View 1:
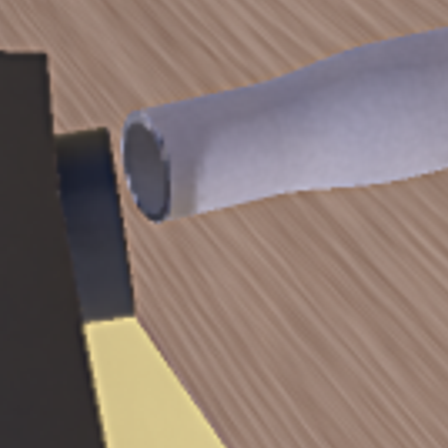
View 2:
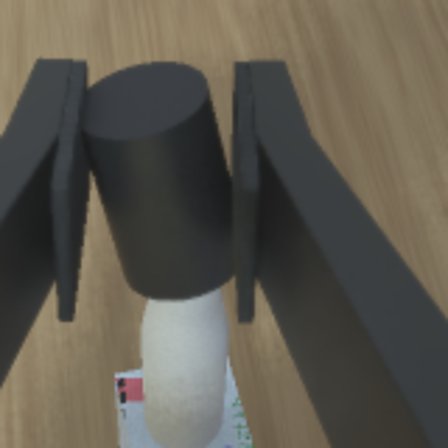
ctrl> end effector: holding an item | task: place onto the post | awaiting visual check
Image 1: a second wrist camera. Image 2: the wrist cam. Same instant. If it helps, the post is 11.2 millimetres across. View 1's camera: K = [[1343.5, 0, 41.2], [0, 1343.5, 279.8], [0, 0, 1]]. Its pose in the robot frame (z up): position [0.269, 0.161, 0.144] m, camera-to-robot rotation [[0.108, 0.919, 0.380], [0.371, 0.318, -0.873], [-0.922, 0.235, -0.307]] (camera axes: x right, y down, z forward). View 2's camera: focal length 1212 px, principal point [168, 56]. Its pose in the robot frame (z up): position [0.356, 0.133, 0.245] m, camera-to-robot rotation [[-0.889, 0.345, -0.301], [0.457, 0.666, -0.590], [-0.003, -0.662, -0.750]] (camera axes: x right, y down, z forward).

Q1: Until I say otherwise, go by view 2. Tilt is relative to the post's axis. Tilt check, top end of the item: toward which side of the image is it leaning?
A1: Left

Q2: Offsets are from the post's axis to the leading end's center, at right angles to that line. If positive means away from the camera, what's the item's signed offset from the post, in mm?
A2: -5.8 mm

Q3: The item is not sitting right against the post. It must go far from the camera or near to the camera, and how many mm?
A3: Far from the camera, by 5.8 mm.

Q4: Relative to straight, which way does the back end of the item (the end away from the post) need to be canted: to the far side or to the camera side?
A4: Camera side

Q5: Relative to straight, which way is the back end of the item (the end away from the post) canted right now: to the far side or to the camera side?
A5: Far side
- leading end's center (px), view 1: [122, 221]
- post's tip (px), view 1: [144, 167]
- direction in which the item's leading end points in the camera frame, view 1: [0.99, -0.15, -0.05]
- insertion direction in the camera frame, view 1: [0.92, -0.24, 0.31]
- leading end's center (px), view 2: [184, 258]
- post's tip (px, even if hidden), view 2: [186, 243]
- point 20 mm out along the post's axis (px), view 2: [187, 162]
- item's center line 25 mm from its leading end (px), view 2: [145, 114]
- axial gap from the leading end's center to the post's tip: 0.50 cm
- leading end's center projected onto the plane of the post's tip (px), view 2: [184, 277]
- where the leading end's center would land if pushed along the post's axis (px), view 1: [170, 209]

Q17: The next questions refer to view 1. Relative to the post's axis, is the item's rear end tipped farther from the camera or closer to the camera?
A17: farther

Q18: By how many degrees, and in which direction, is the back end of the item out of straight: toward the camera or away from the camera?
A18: 21°, away from the camera
